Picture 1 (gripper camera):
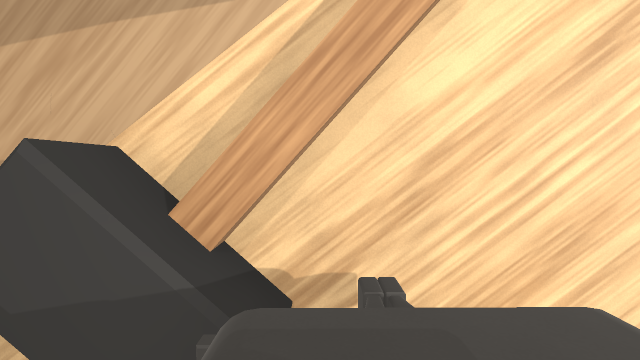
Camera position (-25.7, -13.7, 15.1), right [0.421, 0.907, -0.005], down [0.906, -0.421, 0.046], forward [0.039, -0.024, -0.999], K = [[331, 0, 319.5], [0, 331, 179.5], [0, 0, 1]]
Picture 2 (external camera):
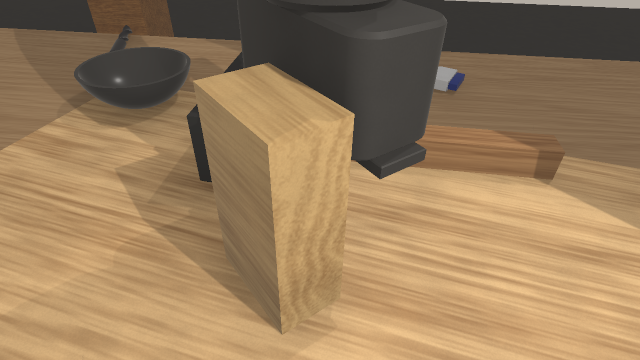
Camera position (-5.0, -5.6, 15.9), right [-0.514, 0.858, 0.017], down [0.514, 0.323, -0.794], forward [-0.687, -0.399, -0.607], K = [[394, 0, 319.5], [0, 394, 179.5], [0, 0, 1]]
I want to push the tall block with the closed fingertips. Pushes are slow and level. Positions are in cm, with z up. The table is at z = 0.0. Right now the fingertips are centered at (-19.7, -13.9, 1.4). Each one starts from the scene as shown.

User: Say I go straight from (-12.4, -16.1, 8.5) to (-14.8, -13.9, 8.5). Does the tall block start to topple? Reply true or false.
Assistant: true

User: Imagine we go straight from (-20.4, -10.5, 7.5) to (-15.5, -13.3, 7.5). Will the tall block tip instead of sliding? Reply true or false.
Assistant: true
